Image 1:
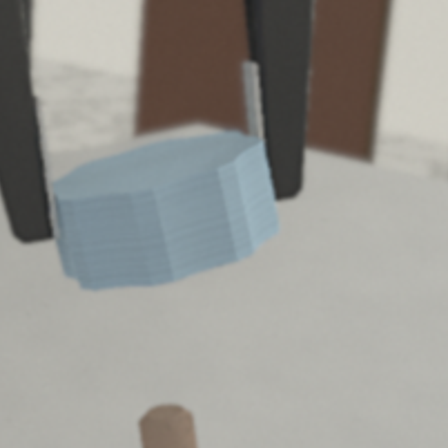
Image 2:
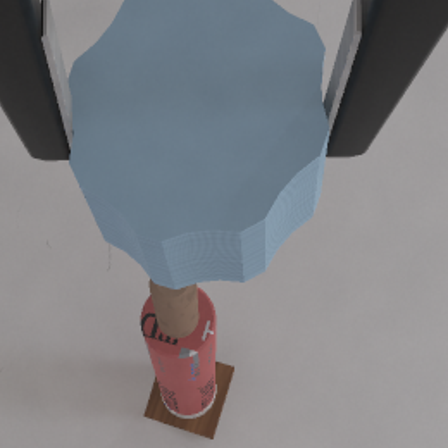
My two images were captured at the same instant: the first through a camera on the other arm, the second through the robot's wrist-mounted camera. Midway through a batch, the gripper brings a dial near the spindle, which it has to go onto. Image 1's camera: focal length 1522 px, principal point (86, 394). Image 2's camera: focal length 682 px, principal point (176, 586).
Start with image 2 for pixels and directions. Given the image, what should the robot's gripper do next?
Tilt the dial's tail end 4° right and 3° closer to the camera, pivoting on its leading end. Move the dial 6.6 mm left and 5.3 mm closer to the camera. Then slide it straight on.
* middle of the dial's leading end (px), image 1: (171, 252)
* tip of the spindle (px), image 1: (164, 411)
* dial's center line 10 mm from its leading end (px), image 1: (157, 191)
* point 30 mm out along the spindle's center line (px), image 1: (137, 229)
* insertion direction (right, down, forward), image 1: [0.15, 0.92, 0.36]
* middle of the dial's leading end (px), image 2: (204, 175)
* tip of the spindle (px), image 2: (172, 280)
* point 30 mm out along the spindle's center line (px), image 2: (159, 193)
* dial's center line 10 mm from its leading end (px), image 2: (197, 130)
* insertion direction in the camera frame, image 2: [0.05, -0.04, 1.00]
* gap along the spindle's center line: 23.5 mm
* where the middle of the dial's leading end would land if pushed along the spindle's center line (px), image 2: (206, 247)
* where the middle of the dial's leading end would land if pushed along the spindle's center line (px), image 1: (190, 390)
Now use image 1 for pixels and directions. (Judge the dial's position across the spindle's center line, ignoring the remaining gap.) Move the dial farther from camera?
No
